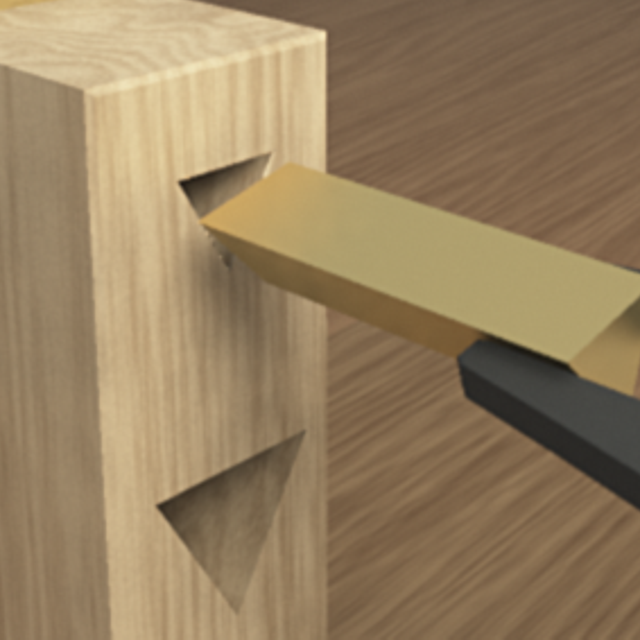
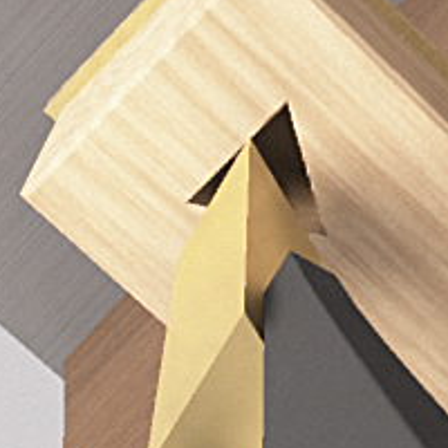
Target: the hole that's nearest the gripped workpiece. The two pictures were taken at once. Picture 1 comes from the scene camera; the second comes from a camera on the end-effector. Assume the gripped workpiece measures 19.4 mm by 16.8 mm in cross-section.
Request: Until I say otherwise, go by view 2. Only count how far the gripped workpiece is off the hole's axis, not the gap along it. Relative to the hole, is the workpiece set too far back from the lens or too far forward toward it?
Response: Too far back from the lens, 3 mm.
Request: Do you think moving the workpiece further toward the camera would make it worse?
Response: No
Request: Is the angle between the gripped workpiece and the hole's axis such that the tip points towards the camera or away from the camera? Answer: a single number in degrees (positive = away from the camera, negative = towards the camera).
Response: 0.0
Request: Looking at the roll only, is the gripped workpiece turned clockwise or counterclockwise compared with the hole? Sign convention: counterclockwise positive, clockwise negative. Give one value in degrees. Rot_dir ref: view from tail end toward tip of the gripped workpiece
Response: 14.1
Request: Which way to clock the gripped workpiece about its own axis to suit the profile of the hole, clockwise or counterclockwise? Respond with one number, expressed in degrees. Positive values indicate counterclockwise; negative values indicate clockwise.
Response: -14.1
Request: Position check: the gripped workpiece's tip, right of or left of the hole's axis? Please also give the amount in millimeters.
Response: left, 2 mm
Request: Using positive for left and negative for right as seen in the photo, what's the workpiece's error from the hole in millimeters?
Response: +2 mm
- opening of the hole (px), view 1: (228, 201)
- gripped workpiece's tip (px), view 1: (251, 222)
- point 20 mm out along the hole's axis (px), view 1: (317, 233)
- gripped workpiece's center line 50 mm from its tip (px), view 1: (511, 317)
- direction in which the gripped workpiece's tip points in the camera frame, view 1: [-0.73, -0.20, 0.66]
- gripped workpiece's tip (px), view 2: (249, 218)
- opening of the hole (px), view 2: (266, 181)
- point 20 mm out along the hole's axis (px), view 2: (267, 224)
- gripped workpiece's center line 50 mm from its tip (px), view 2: (245, 356)
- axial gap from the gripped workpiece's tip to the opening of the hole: 9 mm
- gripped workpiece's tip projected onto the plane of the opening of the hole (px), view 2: (250, 198)
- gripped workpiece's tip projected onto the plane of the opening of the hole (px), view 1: (211, 207)
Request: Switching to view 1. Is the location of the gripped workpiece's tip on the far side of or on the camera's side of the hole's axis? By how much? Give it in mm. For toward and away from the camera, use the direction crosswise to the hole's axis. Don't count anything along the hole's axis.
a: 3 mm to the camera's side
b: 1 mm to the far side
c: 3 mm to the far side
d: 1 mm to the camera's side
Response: a
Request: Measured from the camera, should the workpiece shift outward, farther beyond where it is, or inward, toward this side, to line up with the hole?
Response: Outward
